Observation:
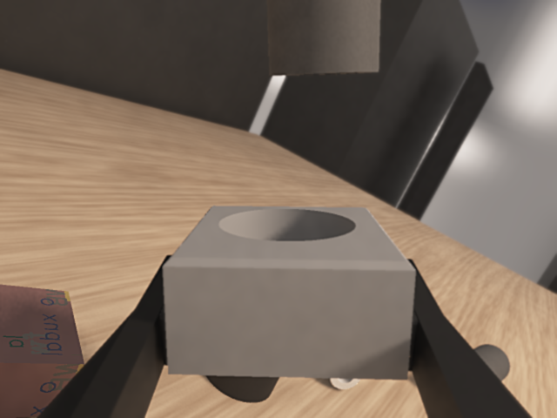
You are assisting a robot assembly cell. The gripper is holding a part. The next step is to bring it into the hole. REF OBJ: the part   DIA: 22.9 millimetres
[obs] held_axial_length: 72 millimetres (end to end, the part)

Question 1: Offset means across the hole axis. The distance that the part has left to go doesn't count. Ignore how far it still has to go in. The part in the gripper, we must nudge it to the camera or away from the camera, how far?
To the camera, 10.7 mm.

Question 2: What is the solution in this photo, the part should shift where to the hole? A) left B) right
A

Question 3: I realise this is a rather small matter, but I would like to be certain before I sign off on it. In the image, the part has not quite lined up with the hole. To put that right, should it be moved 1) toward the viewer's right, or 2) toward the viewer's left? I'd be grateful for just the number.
2

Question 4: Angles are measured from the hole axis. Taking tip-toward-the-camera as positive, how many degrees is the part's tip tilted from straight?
-3 degrees

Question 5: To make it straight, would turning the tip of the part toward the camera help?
Yes

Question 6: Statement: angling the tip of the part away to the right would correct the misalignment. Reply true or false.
false

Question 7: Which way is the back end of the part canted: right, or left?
It's canted left.
